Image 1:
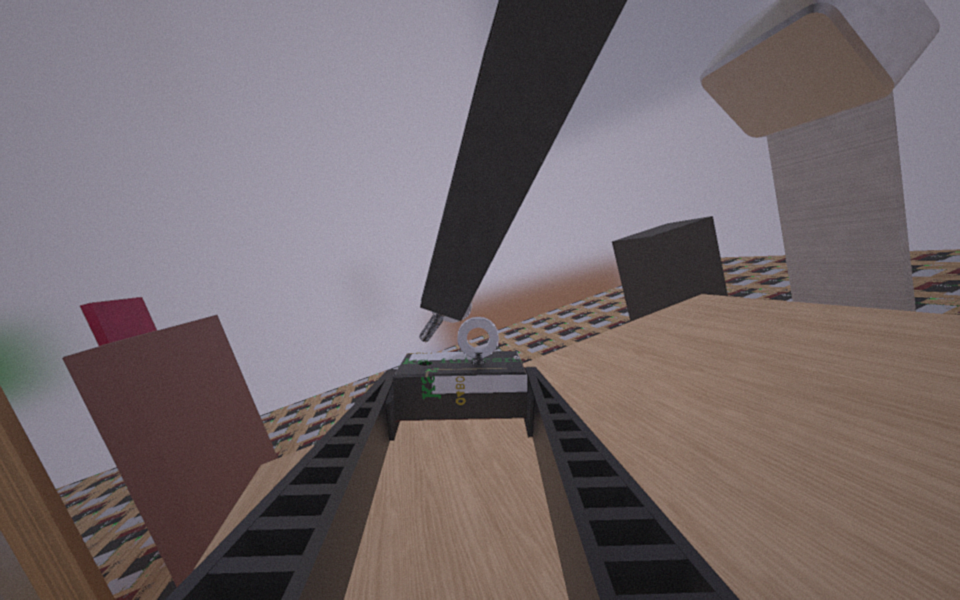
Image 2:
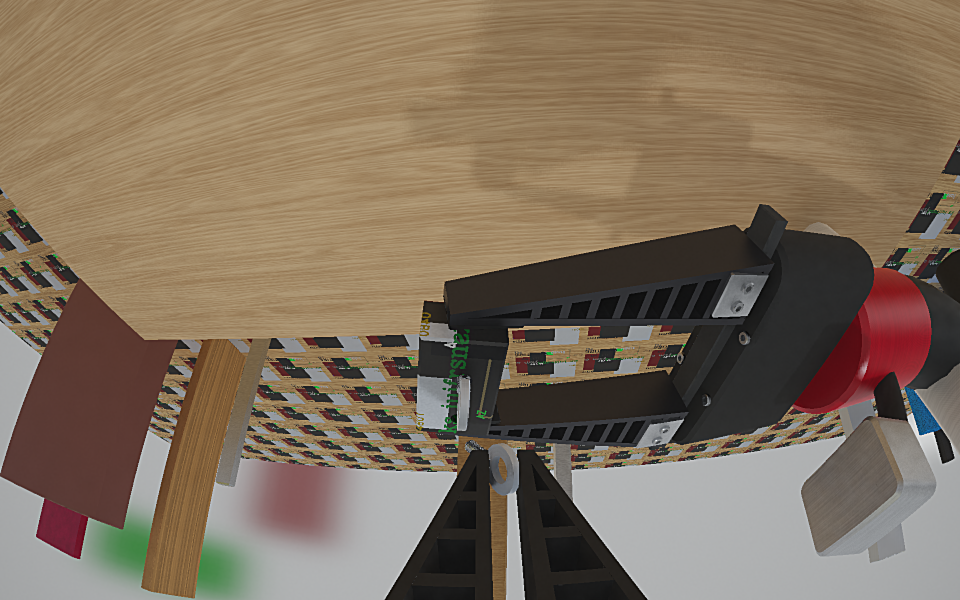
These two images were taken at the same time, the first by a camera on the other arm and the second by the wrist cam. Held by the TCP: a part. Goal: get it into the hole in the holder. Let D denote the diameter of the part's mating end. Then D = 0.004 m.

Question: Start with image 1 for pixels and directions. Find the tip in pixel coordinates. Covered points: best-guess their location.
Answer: (423, 337)
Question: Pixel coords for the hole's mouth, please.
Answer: (425, 363)
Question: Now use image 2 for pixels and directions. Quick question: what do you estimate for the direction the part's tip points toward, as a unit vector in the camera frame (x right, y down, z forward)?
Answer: [-0.50, -0.10, 0.86]
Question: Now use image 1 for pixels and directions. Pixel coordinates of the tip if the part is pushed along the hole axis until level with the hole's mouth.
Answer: (425, 367)
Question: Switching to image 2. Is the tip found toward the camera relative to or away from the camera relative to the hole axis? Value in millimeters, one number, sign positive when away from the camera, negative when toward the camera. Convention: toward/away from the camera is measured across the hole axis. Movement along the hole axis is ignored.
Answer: 0
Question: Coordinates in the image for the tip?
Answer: (470, 445)
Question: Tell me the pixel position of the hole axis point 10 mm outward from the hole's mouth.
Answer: (457, 444)
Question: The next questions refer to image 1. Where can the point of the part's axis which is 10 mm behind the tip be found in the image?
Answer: (437, 319)
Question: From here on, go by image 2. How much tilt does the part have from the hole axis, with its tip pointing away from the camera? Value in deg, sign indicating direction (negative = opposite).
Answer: 33
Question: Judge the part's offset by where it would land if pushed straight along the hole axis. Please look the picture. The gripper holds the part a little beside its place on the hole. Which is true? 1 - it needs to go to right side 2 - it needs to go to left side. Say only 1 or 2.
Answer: 2
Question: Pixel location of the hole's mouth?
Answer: (458, 418)
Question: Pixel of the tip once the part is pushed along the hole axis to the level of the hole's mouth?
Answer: (470, 419)
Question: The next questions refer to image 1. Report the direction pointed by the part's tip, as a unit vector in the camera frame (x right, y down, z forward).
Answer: [-0.52, 0.67, 0.54]
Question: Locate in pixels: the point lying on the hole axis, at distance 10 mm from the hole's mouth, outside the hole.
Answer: (424, 336)
